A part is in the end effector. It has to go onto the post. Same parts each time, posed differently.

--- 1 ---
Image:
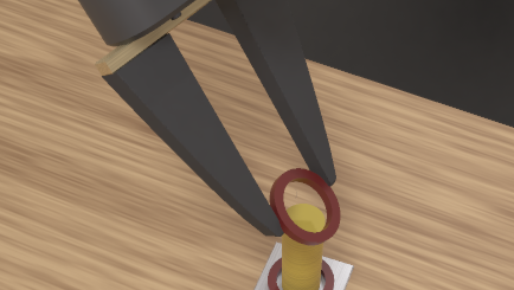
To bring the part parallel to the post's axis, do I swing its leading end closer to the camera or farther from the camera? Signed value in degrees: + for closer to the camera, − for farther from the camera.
10
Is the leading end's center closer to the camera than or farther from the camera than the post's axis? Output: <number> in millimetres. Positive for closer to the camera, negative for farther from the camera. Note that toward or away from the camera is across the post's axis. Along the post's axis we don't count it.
9.3
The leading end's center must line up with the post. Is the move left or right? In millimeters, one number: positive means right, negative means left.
0.5
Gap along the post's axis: 21.4 mm

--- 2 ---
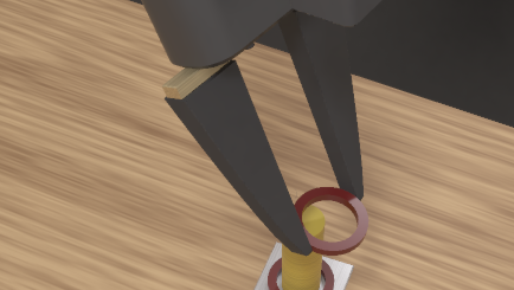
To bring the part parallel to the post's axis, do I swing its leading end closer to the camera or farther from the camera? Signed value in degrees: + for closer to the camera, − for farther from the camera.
3
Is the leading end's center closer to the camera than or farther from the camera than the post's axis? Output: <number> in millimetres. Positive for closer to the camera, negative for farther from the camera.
8.9
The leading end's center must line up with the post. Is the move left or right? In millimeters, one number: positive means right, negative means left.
-13.6
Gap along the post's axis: 10.2 mm

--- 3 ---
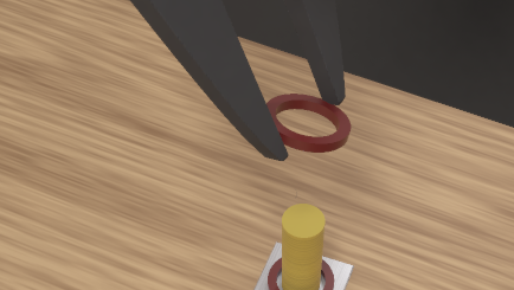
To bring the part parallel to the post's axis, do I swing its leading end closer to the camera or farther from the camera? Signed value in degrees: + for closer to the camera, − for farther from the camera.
-14
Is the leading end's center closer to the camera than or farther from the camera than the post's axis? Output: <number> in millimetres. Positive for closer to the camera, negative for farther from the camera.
4.1
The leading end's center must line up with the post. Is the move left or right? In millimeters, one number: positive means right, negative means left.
0.8
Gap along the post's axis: 73.5 mm

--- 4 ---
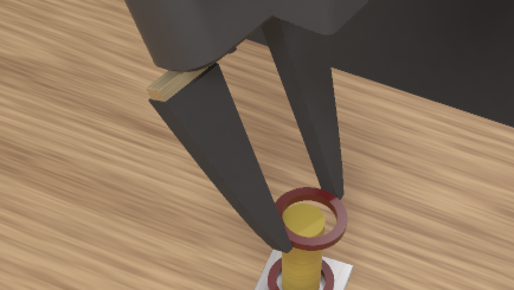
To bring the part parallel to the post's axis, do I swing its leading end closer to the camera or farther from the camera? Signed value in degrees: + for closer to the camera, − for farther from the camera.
-2
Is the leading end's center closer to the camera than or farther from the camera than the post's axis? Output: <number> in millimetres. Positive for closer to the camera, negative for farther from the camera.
2.1
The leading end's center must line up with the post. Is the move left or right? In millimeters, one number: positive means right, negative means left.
-3.1
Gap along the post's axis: 2.1 mm

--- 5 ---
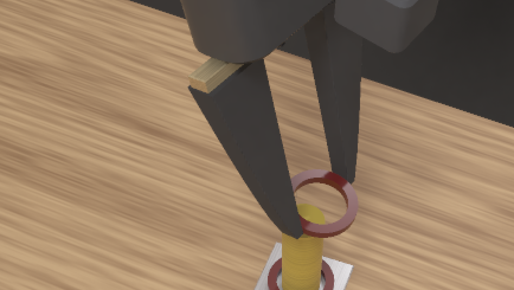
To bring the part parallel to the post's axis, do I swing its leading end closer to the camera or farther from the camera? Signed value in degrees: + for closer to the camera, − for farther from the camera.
4
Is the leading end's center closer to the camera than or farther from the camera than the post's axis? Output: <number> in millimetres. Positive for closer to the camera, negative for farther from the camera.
-2.1
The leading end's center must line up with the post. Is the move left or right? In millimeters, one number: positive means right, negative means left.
-8.0
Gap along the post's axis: 10.4 mm

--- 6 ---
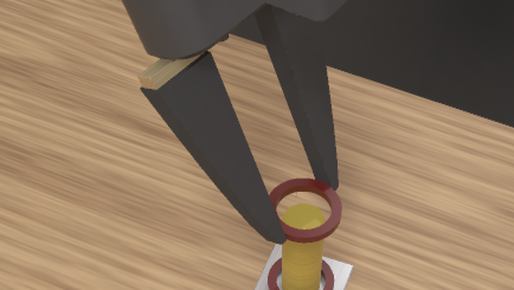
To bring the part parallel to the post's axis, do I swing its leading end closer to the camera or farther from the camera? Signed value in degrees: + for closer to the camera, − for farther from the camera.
0
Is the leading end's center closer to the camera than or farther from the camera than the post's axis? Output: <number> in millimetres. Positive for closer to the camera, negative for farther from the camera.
0.0
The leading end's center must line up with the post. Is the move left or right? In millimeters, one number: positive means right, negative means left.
0.0
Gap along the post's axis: 6.5 mm

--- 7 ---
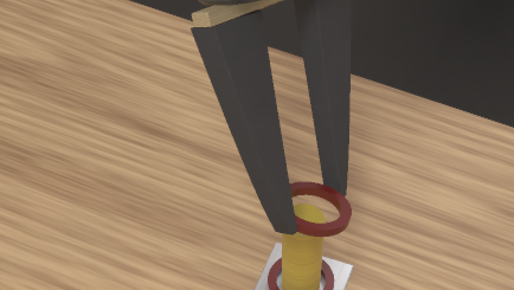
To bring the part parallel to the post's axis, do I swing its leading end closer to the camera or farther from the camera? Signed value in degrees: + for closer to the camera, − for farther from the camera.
-14
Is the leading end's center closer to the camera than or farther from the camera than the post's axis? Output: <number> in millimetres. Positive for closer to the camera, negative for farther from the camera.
3.1
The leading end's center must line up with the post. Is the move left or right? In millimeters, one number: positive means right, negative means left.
-4.5
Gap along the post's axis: 11.2 mm

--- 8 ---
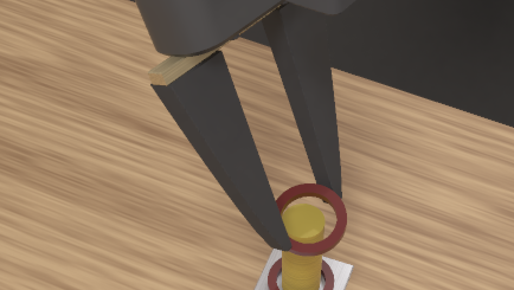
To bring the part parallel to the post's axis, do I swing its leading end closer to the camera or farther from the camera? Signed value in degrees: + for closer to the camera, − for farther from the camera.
13
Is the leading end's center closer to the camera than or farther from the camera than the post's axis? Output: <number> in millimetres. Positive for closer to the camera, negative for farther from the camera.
5.4
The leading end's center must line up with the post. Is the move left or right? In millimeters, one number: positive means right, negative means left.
-3.0
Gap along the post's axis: 6.1 mm
